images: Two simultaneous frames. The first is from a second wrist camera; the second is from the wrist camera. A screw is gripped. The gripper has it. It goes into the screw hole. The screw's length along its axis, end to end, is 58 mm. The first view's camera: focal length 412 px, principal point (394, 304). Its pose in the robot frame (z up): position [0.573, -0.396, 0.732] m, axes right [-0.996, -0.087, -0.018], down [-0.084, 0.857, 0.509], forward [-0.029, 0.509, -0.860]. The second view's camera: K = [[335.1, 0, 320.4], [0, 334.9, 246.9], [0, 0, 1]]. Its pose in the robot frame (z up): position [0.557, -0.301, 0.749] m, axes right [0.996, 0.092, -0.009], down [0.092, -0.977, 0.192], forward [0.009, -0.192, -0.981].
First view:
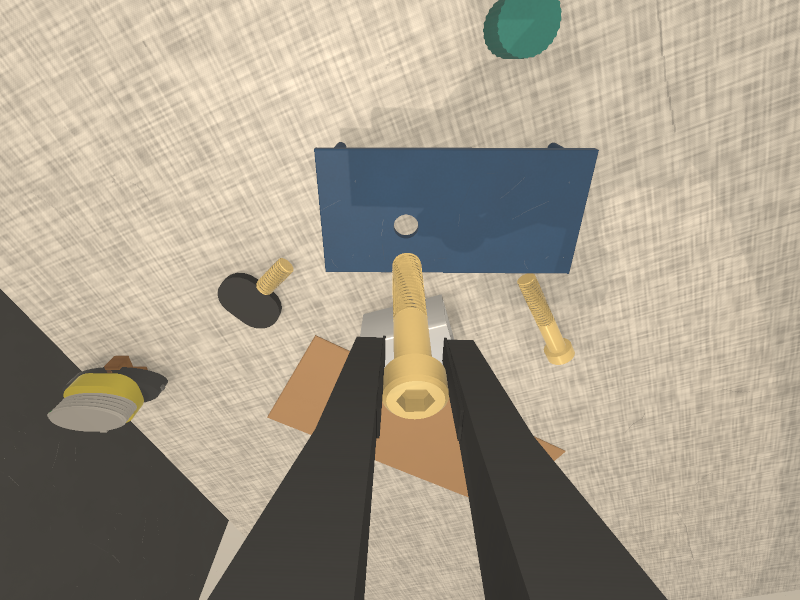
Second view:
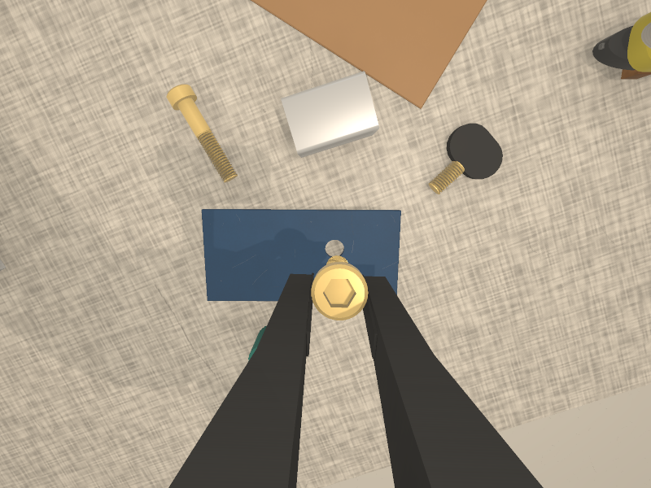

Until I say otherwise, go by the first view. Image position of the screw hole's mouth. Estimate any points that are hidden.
(406, 226)
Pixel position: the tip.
(406, 264)
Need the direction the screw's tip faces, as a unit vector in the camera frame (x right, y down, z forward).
[-0.01, -0.61, 0.79]
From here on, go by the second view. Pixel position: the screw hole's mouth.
(334, 249)
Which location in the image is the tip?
(337, 266)
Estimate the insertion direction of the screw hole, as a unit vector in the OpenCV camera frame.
[0.01, -0.19, 0.98]
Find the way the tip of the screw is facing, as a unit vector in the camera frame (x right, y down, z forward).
[0.04, -0.07, 1.00]
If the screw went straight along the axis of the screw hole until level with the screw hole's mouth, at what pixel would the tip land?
(334, 249)
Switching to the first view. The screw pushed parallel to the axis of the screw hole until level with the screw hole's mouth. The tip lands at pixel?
(406, 226)
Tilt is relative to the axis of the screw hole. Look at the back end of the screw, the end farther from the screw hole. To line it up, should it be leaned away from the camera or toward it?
Toward it
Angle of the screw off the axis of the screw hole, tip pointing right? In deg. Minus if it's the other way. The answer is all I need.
-1
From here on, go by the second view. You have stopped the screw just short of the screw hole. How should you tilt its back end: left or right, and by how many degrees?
Right, 2°
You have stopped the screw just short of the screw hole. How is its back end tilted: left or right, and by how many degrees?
Left, 2°
